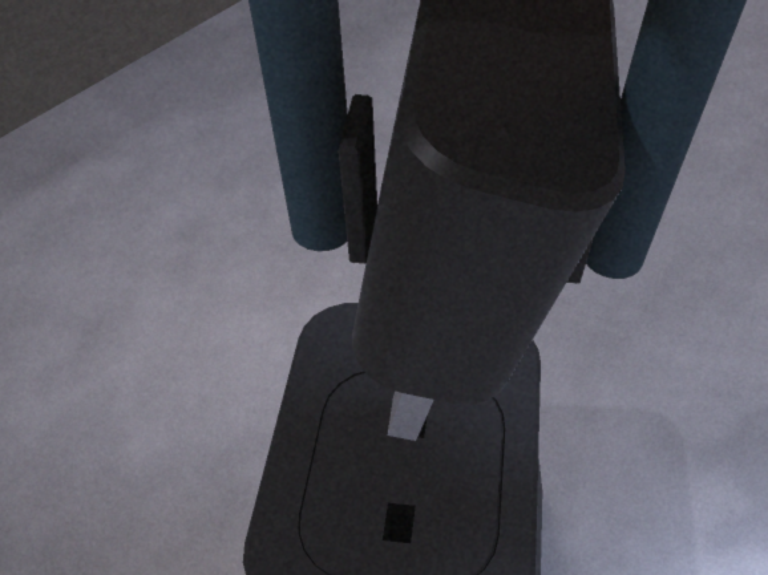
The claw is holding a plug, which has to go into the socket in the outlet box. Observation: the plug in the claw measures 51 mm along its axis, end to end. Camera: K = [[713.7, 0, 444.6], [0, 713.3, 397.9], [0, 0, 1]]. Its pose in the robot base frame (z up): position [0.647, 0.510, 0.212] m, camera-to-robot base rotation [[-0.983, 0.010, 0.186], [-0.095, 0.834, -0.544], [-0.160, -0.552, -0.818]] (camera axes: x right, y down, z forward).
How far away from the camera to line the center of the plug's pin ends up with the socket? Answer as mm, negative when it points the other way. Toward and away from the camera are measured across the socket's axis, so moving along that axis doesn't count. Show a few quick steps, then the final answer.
Leading end at x=412, y=356, socket at x=406, y=469
Gap along the axis ≈ 36.3 mm
Pushed straight in, it lands at x=411, y=468
Its miss has a component of 0.8 px further from the camera
Scale that way ≈ 4.66 px/mm
Offset = 0.8 / 4.66 = 0.2 mm
So: -0.2

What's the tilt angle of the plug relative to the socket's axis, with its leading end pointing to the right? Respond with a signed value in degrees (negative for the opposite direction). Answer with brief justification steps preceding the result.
Leading end at x=412, y=356
50 mm back along its center line: x=518, y=55
If it were straight, that would be at x=414, y=29
The difference has a component of 103.9 px to the right
At about 11.02 px/mm, that's 103.9 / 11.02 = 9.4 mm
Its tail end leans asin(9.4 / 50) = 11° that way, so its leading end points to the left
So: -11

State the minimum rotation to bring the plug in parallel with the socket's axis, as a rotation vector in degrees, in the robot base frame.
[1, 11, 0]

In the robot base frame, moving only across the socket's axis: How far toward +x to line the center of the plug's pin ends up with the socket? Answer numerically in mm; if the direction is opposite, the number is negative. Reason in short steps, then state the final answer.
Move to the right ≈ -1.0 mm, along [-0.97, -0.12, -0.20]
Move further from the camera ≈ -0.2 mm, along [0.12, -0.99, 0.02]
x: -1.0 × -0.97 + -0.2 × 0.12 = 0.9 mm
So: 0.9

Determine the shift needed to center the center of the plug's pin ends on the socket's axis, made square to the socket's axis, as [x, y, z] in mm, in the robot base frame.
[0.9, 0.3, 0.2]

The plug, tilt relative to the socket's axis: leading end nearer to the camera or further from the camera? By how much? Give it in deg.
2 deg further

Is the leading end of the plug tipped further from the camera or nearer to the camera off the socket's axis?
further

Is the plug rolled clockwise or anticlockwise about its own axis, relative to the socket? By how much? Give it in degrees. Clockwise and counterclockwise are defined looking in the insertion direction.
1 deg anticlockwise

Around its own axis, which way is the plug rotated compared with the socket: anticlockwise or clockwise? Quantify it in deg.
1 deg anticlockwise

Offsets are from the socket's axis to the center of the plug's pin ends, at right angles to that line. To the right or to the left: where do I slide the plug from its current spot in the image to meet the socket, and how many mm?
To the left, 1.0 mm

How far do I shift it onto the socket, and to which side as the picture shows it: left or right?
1.0 mm to the left

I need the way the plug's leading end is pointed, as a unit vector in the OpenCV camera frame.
[-0.23, 0.50, 0.84]

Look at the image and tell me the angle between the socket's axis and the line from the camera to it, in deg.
27
